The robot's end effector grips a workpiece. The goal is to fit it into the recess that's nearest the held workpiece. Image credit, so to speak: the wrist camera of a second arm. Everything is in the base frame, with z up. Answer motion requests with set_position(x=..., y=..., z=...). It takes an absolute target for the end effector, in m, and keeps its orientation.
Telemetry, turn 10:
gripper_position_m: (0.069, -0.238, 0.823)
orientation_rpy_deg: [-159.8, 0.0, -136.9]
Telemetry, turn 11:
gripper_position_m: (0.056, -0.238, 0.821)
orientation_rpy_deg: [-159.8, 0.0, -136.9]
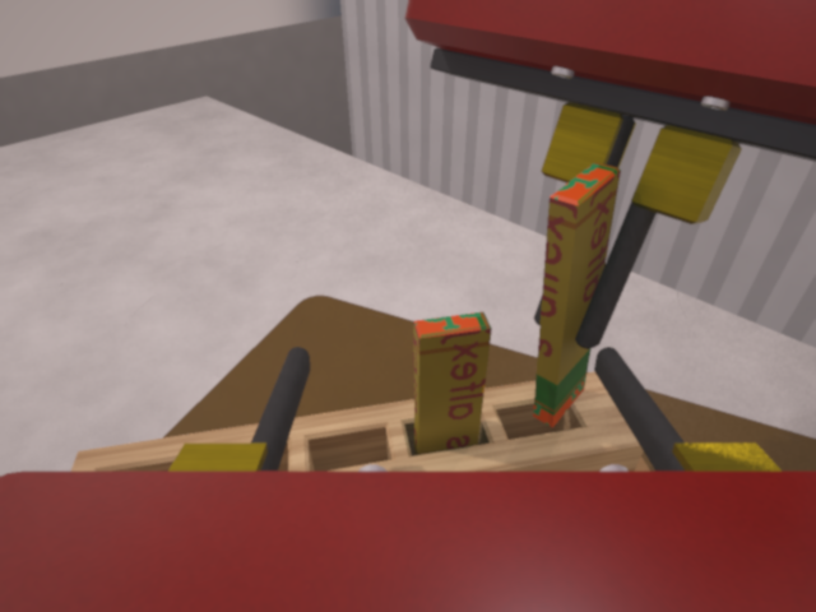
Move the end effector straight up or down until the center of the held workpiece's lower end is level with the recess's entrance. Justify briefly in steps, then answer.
Now at (0.056, -0.238, 0.821)
Move by (0.000, 0.000, -0.002)
x: 0.056 + 0.000 = 0.056
y: -0.238 + 0.000 = -0.238
z: 0.821 - 0.002 = 0.819
So: set_position(x=0.056, y=-0.238, z=0.819)

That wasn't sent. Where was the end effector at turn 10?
(0.069, -0.238, 0.823)

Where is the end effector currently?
(0.056, -0.238, 0.821)

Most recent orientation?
[-159.8, 0.0, -136.9]
